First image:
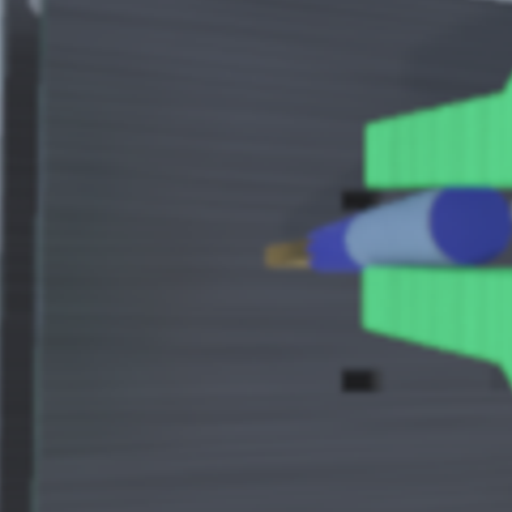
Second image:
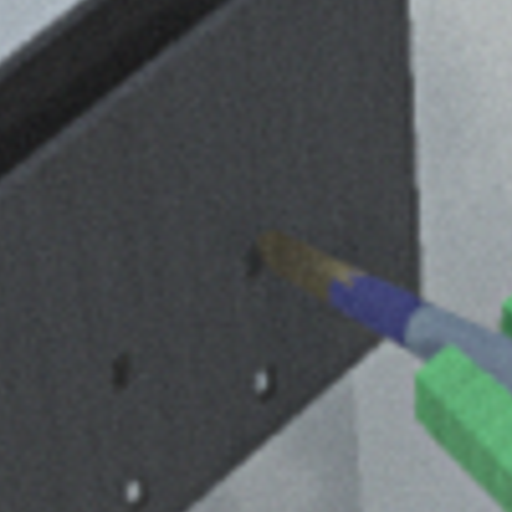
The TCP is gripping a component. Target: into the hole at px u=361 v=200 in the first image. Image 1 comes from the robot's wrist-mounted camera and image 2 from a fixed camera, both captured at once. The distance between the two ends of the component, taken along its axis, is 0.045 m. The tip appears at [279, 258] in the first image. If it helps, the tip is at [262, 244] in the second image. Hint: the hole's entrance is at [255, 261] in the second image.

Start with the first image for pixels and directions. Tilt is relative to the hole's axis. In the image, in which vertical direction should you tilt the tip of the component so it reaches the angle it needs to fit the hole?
Up
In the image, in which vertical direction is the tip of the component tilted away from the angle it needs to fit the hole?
Down
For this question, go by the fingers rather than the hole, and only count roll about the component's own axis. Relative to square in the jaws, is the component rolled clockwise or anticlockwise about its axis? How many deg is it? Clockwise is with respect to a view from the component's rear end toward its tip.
Hard to tell from this view: probably between 21.0° clockwise and 7.0° anticlockwise. A closer look or another angle would help.
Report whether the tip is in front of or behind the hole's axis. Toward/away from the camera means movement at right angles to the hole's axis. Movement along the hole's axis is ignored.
in front
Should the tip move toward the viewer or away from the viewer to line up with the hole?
away
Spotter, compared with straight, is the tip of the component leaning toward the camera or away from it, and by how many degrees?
Away from the camera, 6.7°
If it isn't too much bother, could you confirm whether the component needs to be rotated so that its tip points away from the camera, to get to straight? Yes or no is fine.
No
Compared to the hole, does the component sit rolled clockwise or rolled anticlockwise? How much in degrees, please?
Can't tell exactly from this view: probably between 2.0° clockwise and 27.0° anticlockwise. I'd look again from closer, or from another side.
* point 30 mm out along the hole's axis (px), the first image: [503, 182]
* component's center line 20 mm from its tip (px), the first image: [353, 244]
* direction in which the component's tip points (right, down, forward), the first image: [-0.45, 0.09, 0.89]
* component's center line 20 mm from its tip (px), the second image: [387, 310]
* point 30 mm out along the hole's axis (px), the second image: [433, 381]
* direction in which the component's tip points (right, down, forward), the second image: [-0.79, -0.41, 0.46]
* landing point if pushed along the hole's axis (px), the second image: [197, 200]
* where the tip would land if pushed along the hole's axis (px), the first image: [235, 261]
